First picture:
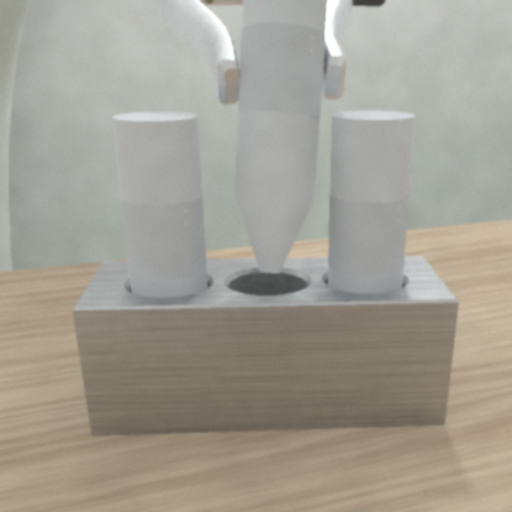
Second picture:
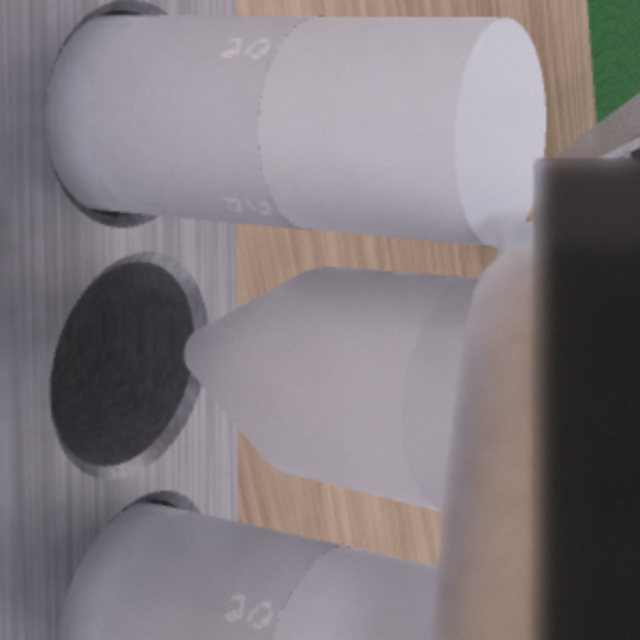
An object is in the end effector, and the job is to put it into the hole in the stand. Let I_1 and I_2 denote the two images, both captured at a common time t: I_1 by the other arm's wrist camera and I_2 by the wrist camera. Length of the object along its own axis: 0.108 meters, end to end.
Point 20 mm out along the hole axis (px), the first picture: (267, 229)
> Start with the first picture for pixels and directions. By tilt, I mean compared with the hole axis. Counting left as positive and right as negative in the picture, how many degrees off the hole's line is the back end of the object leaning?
-4°
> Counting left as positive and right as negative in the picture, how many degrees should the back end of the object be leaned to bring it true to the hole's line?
4°
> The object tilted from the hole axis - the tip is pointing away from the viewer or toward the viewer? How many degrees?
13° toward
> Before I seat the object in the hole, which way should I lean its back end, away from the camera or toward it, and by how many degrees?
Toward the camera, by 13 degrees.
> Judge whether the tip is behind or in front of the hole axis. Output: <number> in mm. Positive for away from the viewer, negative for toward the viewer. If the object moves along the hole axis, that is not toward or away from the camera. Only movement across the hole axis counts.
-7.9
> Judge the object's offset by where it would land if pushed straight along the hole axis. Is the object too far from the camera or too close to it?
Too close to the camera, by 7.9 mm.
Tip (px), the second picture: (203, 351)
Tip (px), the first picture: (270, 272)
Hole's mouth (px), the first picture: (268, 280)
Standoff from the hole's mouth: 6.0 mm
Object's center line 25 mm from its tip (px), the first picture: (274, 202)
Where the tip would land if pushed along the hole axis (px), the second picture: (172, 346)
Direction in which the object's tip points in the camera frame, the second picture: [-0.81, 0.02, 0.59]
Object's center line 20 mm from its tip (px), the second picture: (292, 365)
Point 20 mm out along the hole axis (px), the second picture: (247, 381)
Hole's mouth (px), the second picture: (136, 363)
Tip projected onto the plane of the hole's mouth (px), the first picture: (270, 287)
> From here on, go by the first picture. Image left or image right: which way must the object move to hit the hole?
Image left
